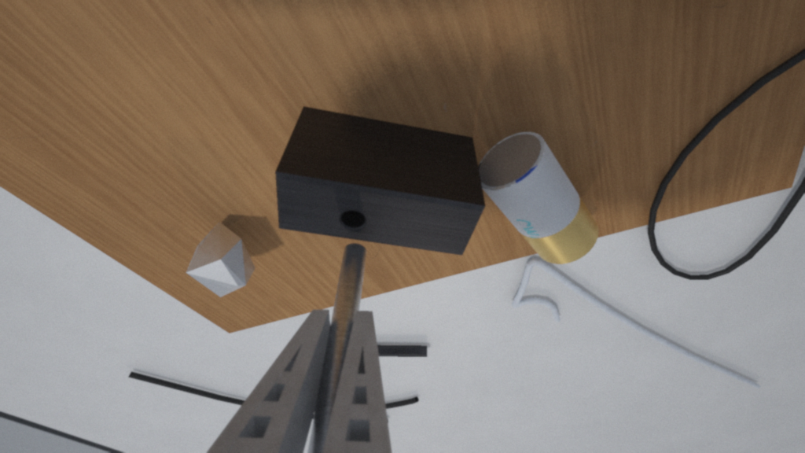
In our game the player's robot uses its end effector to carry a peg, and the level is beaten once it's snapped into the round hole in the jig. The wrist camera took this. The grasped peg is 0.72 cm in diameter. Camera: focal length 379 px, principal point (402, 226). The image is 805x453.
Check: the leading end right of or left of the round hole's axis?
Right
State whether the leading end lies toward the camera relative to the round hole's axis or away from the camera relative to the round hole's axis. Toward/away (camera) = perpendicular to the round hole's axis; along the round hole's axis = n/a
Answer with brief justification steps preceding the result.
Leading end at (355, 249), round hole at (352, 220)
Gap along the axis ≈ 4.4 mm
Pushed straight in, it lands at (357, 239)
Its miss has a component of 17.6 px away from the camera
Scale that way ≈ 2.15 px/mm
Offset = 17.6 / 2.15 = 8.2 mm
Answer: Away
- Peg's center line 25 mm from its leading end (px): (345, 318)
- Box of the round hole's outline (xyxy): [340, 211, 365, 228]
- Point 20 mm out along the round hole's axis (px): (344, 271)
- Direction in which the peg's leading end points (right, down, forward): [0.03, -0.71, 0.70]
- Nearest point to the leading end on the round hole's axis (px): (351, 230)
